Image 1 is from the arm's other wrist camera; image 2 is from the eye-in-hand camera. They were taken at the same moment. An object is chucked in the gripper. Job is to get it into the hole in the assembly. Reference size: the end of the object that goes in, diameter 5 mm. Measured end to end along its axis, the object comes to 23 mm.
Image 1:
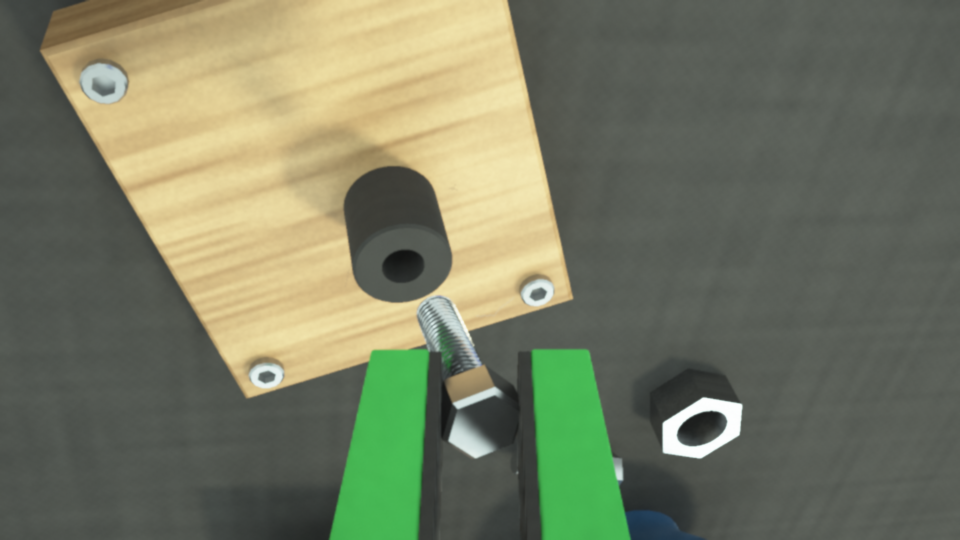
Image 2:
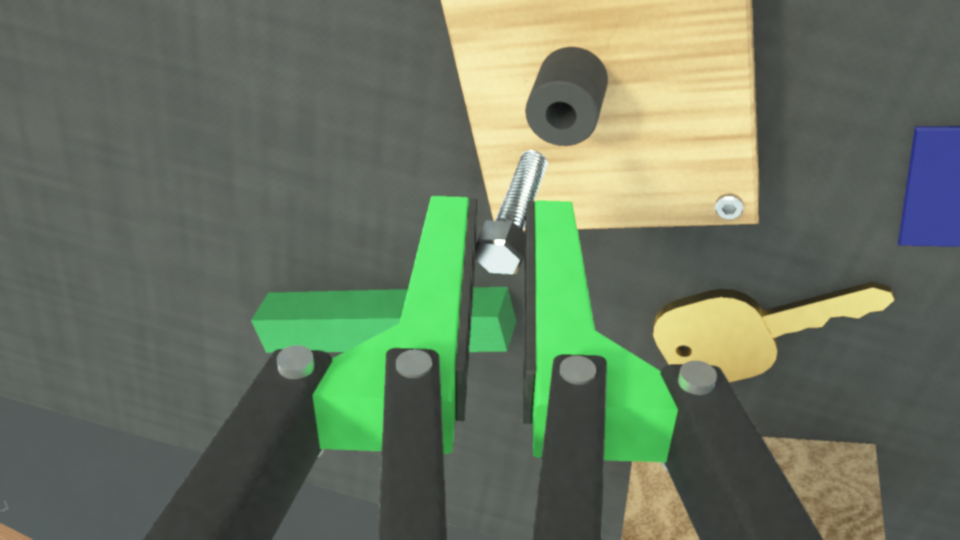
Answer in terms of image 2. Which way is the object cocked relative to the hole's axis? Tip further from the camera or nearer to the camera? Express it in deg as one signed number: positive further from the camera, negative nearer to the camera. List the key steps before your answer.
If it were straight, the object would be seen about 34° from end-on
It's seen about 46° from end-on
Its rear end leans 46 - 34 = 12° further from the camera, so its tip points nearer to the camera
Final answer: -12
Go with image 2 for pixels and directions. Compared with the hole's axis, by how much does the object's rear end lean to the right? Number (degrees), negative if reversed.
-1
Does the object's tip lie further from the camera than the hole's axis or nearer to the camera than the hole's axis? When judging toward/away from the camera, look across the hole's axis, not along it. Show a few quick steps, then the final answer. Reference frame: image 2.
Image 2: tip at (534, 160), hole at (560, 115)
Image 1: tip at (435, 311), hole at (403, 266)
Let g be the gap along the axis, d the offset away from image 2's camera, and s the offset to the right in image 2
s ≈ -1.9 mm
In image 2 it looks 8.6 mm out along the axis: 0.52 g + 0.86 d + 0.01 s = 8.6
In image 1 it looks 6.2 mm out along the axis: 0.63 g - 0.73 d - 0.25 s = 6.2
Solving: g = 12.2 mm, d = 2.7 mm
Final answer: Further
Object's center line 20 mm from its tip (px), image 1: (476, 407)
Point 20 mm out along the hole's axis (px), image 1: (425, 373)
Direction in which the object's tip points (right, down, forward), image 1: [-0.25, -0.46, 0.85]
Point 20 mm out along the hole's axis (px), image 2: (540, 175)
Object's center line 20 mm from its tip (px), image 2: (502, 243)
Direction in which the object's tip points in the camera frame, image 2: [0.29, -0.74, 0.60]
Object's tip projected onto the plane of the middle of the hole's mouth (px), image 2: (546, 124)
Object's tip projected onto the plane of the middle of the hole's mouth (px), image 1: (421, 250)
